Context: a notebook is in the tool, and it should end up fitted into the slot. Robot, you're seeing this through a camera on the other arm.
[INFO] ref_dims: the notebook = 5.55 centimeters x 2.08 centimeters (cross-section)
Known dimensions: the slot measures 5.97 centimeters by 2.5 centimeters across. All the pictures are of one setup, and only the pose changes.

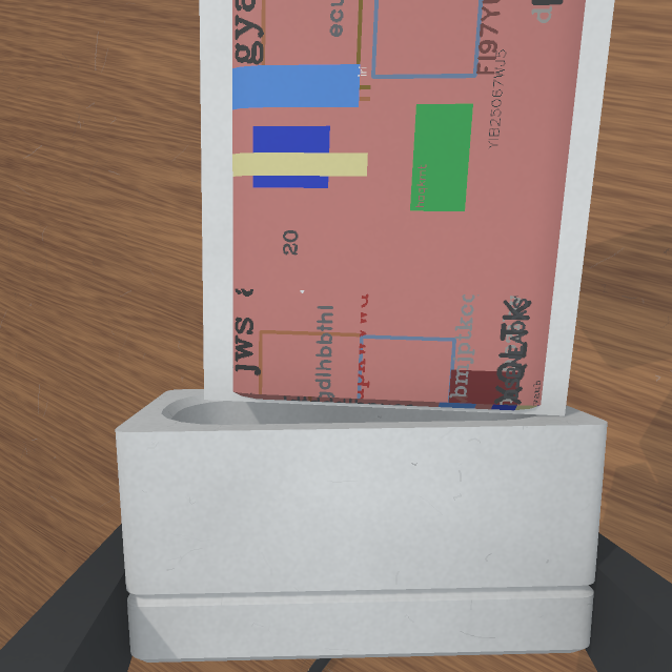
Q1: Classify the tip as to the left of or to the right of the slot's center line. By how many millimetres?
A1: 4.8 mm right
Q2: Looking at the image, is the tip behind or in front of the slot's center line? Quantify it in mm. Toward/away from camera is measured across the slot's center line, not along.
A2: 0.7 mm behind
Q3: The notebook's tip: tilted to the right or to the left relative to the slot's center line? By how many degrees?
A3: 2 degrees left
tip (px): [379, 394]
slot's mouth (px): [350, 403]
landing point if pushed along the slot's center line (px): [379, 403]
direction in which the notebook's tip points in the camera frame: [-0.02, 0.98, 0.19]
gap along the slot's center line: 1.5 mm

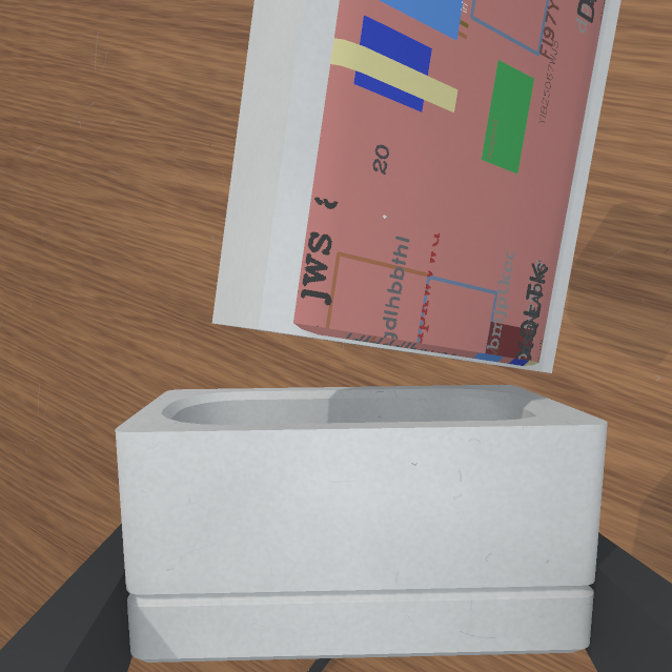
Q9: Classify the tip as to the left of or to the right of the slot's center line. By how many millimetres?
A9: 6.9 mm right
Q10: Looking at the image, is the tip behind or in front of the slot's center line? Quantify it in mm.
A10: 1.3 mm in front
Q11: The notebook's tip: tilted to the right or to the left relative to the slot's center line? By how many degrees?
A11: 8 degrees left
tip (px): [393, 349]
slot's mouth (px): [350, 403]
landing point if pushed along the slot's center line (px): [392, 405]
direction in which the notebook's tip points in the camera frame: [-0.14, 0.99, 0.08]
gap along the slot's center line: 9.3 mm

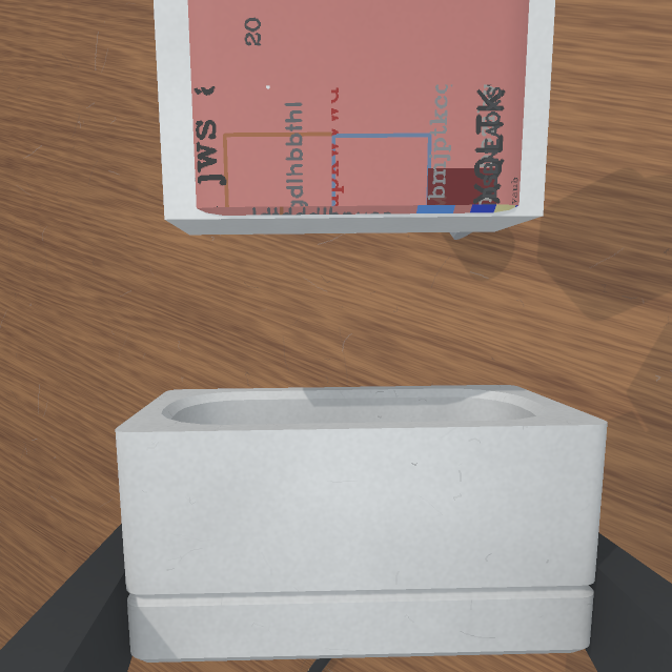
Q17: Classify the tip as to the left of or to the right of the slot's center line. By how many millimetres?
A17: 0.0 mm
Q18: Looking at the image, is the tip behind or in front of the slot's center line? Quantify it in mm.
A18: 0.0 mm
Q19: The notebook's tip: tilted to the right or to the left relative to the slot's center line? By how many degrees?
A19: 0 degrees
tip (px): [351, 226]
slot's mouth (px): [350, 403]
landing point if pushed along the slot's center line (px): [350, 403]
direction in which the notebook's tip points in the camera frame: [0.01, 0.99, 0.16]
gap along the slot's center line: 29.2 mm

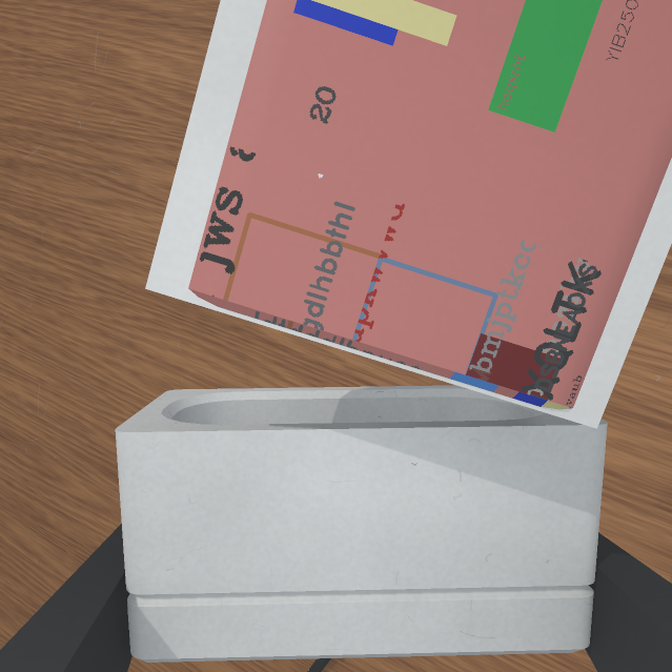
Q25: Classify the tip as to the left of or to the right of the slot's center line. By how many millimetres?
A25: 2.7 mm right
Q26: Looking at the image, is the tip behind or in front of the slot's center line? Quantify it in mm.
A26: 18.6 mm in front
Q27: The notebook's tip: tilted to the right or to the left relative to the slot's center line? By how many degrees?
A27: 18 degrees left
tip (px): [369, 353]
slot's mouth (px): [350, 403]
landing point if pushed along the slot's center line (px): [369, 430]
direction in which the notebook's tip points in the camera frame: [-0.30, 0.94, 0.15]
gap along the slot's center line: 10.5 mm

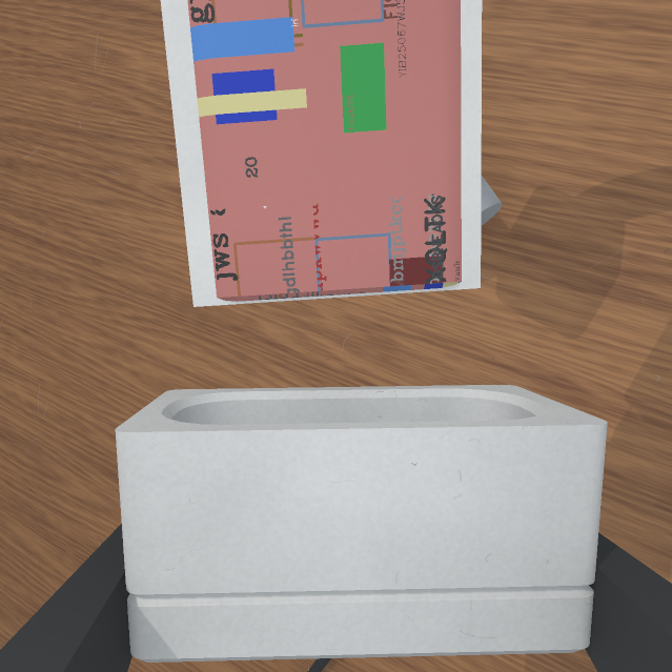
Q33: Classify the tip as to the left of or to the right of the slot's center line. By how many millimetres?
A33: 2.7 mm left
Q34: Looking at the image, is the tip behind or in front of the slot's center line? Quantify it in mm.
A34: 23.0 mm behind
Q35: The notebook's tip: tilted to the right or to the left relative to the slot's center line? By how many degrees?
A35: 3 degrees right
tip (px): [336, 294]
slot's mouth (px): [350, 403]
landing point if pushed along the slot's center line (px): [336, 382]
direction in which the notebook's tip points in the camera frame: [0.07, 0.98, 0.21]
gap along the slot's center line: 18.4 mm

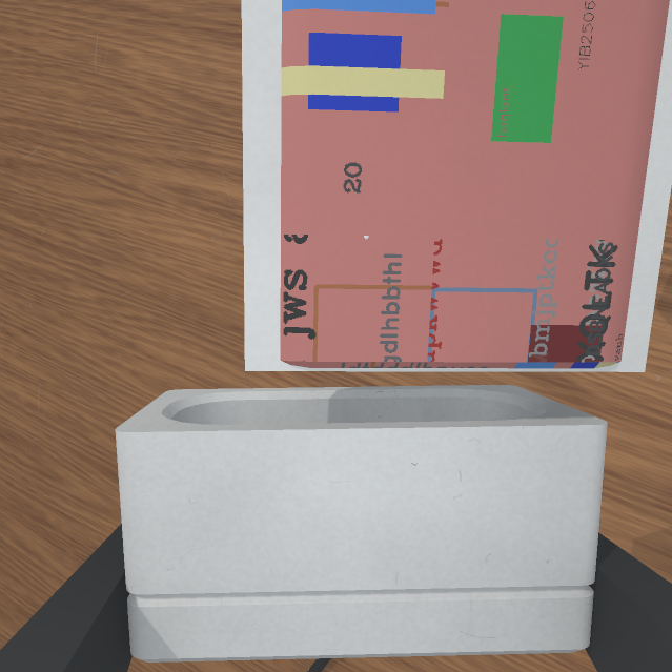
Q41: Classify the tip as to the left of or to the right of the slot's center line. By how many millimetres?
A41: 12.8 mm right
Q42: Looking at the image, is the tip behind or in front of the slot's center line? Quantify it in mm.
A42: 6.8 mm in front
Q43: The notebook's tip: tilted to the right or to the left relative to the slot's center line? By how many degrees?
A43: 2 degrees left
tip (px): [432, 360]
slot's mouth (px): [350, 403]
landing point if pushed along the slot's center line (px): [431, 414]
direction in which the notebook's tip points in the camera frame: [-0.01, 0.98, 0.20]
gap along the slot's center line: 8.3 mm

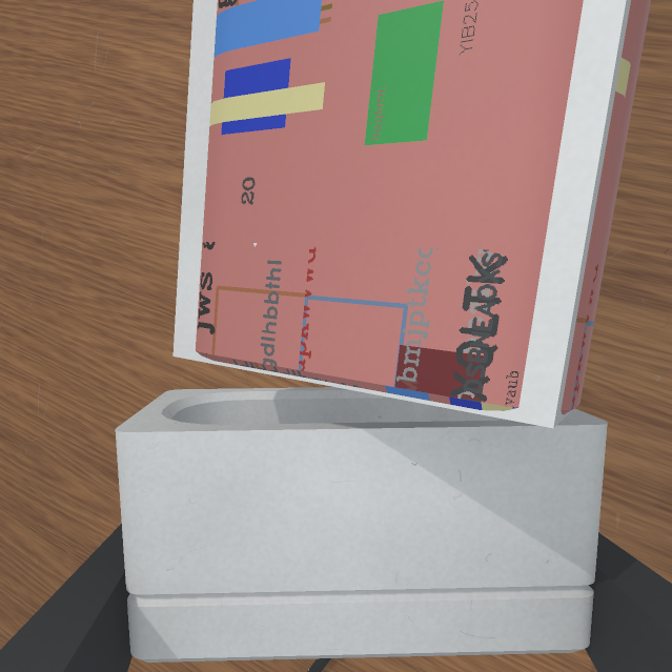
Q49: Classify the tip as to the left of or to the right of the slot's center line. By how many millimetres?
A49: 1.4 mm right
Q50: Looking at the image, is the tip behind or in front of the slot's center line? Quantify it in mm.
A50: 13.9 mm in front
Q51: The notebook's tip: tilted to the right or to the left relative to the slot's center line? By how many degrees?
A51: 6 degrees left
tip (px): [360, 380]
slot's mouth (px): [350, 403]
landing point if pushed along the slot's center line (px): [360, 422]
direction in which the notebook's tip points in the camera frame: [-0.09, 0.98, 0.15]
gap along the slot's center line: 6.2 mm

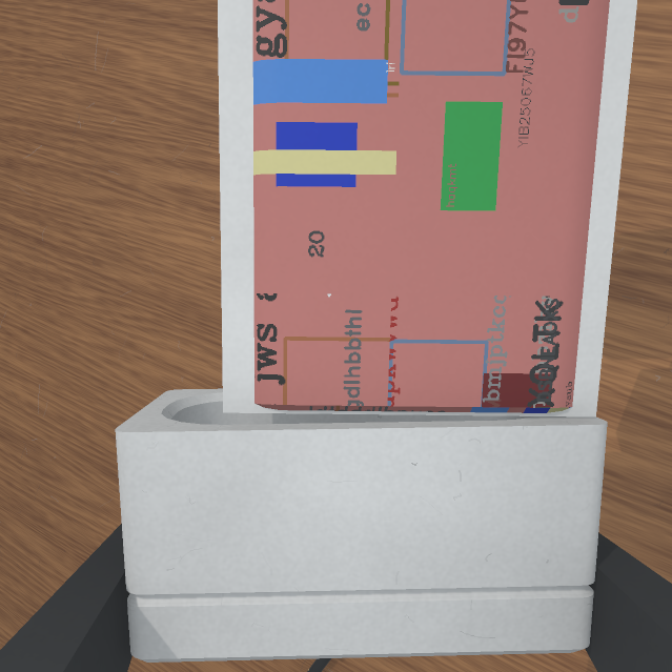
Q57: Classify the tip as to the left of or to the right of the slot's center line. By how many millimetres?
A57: 8.3 mm right
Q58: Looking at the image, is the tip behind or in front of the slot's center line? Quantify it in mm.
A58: 2.1 mm in front
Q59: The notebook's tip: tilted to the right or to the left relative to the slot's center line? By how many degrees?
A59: 1 degree left
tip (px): [401, 402]
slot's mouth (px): [350, 403]
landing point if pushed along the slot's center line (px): [401, 407]
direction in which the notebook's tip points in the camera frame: [-0.01, 0.99, 0.16]
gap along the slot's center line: 0.8 mm
